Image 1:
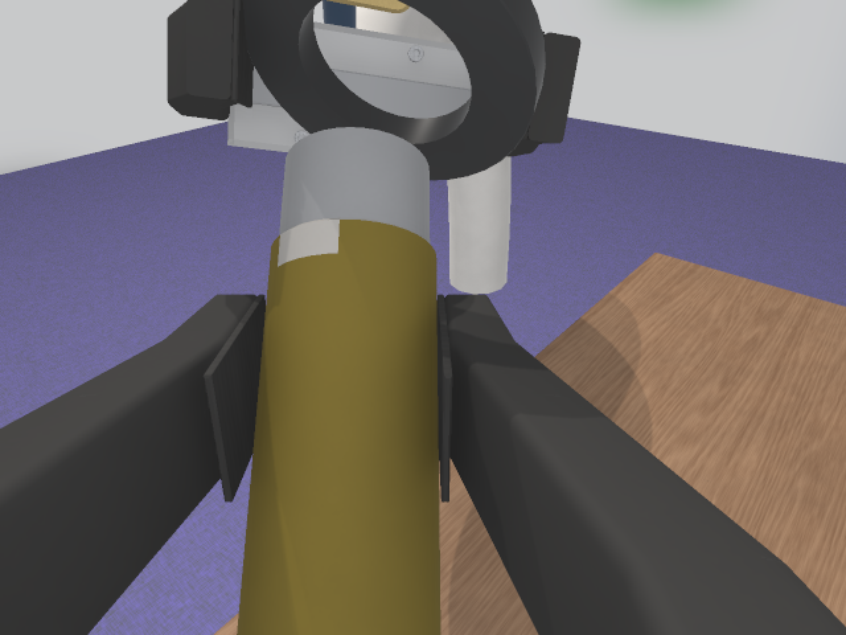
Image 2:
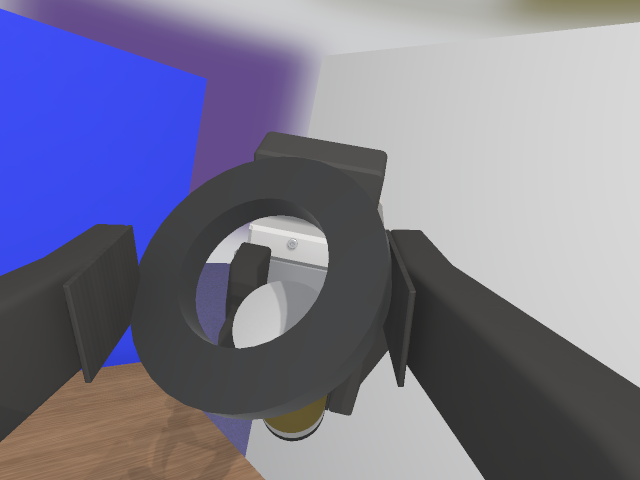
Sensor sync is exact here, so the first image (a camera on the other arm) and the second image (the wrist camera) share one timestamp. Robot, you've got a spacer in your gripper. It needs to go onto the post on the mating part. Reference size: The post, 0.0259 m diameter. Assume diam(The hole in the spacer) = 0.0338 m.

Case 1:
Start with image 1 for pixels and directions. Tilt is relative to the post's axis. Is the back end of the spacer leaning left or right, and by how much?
Right, 18.2°

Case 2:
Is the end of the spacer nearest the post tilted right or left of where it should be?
left

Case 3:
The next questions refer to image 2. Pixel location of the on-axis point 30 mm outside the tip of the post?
(277, 271)

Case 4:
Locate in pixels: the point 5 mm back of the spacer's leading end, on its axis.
(254, 271)

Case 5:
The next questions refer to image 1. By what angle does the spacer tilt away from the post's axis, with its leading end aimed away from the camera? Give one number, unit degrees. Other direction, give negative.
-4.2

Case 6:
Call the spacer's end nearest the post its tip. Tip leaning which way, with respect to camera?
Toward the camera.

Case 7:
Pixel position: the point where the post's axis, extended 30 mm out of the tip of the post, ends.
(363, 40)

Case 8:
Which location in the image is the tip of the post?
(358, 172)

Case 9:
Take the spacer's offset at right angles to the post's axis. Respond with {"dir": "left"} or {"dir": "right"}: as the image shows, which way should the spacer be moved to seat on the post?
{"dir": "left"}

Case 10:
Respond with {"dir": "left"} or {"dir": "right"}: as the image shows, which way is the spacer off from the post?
{"dir": "right"}

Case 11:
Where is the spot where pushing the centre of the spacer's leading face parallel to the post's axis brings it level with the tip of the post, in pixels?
(381, 163)

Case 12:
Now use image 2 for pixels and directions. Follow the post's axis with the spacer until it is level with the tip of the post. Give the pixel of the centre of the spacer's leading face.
(269, 312)

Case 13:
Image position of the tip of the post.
(284, 326)

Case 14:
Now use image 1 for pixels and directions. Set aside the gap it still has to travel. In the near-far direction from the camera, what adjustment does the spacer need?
Move it farther from the camera.

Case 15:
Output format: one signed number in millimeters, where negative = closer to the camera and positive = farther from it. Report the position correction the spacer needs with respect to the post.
3.2

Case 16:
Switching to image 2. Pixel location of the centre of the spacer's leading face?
(264, 281)

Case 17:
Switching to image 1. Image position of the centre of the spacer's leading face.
(383, 78)

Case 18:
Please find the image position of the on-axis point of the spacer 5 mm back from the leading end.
(392, 59)

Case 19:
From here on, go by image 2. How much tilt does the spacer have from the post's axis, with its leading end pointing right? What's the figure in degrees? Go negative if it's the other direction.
18.6
